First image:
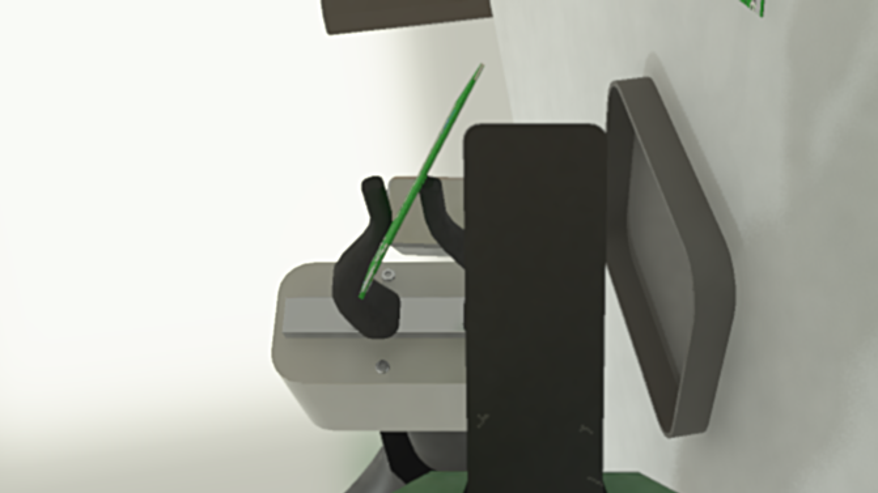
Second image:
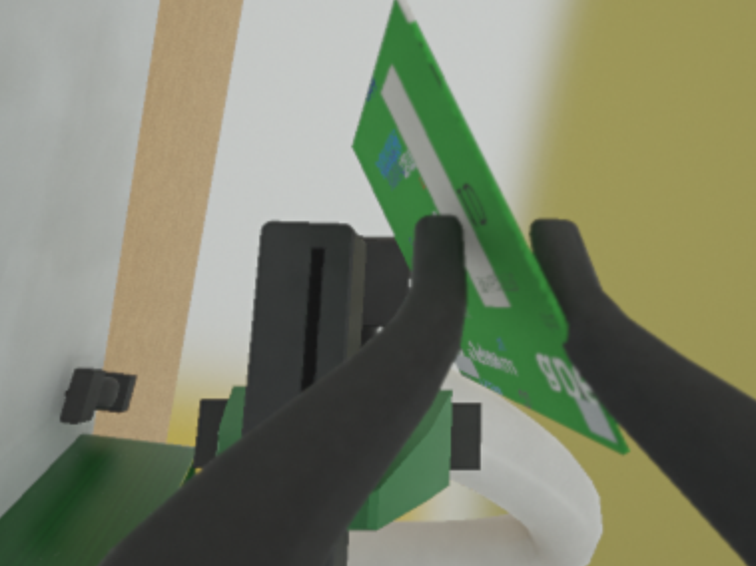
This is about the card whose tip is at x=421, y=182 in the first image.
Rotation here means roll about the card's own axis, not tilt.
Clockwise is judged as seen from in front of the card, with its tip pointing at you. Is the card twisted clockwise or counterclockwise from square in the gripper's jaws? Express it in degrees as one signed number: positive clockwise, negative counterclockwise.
29
